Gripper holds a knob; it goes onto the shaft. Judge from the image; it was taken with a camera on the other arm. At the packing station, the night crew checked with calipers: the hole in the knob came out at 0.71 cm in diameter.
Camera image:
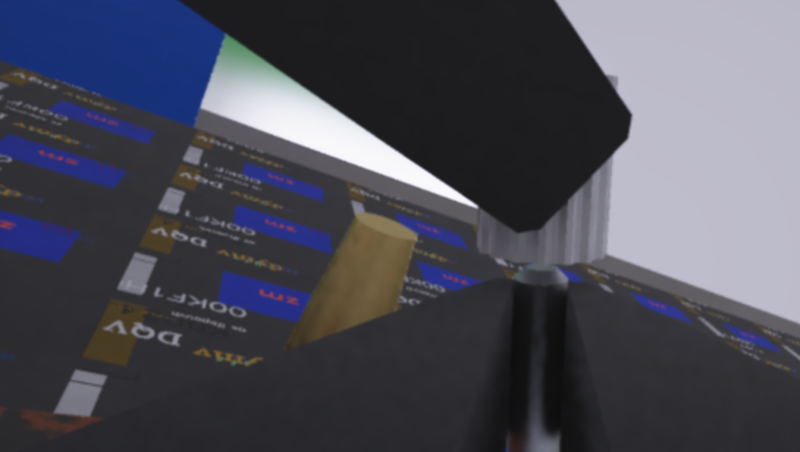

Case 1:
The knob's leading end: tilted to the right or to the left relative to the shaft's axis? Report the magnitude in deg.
0°
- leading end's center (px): (542, 250)
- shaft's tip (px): (541, 267)
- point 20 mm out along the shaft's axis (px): (549, 103)
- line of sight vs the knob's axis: 78°
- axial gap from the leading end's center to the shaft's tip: 2.2 mm
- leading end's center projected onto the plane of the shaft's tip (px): (541, 267)
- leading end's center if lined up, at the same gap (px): (542, 250)
